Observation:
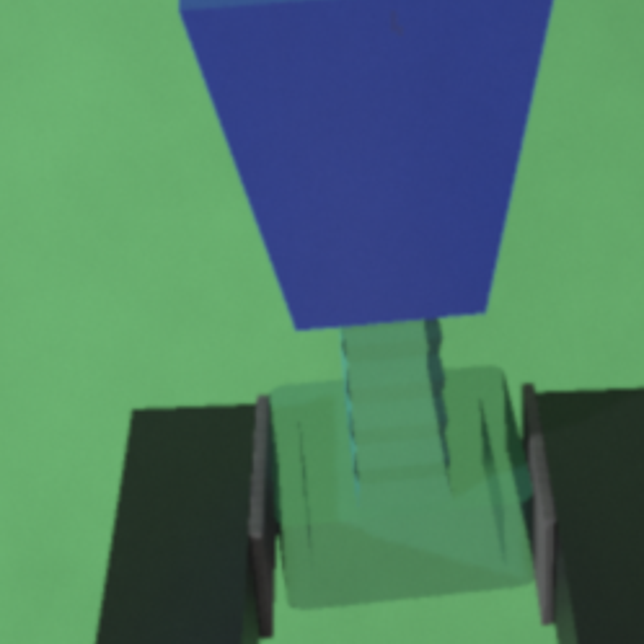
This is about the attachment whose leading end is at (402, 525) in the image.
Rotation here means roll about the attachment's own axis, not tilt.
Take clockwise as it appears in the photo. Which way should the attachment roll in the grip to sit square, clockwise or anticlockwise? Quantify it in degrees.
3° clockwise

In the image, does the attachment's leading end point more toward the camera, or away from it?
away
